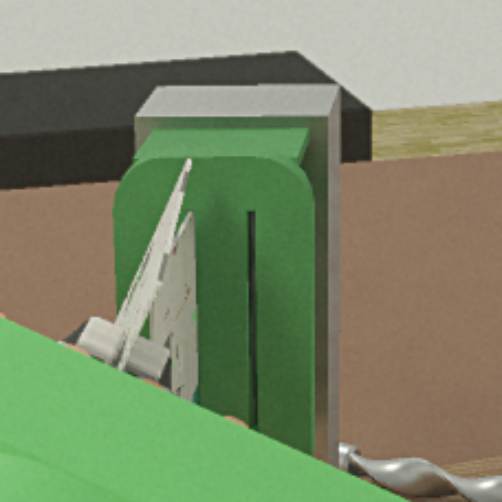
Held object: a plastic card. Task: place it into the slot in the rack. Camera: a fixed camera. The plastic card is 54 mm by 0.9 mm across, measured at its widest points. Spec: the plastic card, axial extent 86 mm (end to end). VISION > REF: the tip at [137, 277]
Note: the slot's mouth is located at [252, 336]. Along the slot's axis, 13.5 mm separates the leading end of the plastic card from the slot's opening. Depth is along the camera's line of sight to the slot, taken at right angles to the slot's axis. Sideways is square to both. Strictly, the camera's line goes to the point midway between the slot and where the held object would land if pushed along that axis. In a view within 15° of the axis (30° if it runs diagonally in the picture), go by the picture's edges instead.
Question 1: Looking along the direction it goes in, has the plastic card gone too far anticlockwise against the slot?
No
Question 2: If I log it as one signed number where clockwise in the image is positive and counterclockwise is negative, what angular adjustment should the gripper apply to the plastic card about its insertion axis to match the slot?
-25°
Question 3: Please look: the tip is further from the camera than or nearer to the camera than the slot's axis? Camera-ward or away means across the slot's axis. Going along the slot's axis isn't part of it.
nearer
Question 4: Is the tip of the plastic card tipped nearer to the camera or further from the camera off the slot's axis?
further
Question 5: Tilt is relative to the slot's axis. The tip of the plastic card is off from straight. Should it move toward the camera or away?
toward
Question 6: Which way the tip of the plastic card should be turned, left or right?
It should be turned to the right.
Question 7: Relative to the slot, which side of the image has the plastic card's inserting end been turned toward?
Left
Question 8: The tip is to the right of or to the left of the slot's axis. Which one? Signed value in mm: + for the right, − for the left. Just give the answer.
-26.9
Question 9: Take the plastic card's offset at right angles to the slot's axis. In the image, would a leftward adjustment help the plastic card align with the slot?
No
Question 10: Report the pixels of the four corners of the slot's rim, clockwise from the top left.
[247, 214], [254, 215], [257, 453], [250, 453]
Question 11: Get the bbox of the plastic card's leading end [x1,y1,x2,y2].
[88, 164, 189, 384]
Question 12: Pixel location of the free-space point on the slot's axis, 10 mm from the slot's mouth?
[247, 351]
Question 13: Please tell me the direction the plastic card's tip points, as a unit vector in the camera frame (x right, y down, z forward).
[0.16, -0.35, 0.92]
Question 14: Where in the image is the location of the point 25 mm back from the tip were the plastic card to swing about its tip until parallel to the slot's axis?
[116, 314]
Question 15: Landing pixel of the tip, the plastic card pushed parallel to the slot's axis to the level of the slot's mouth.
[148, 258]
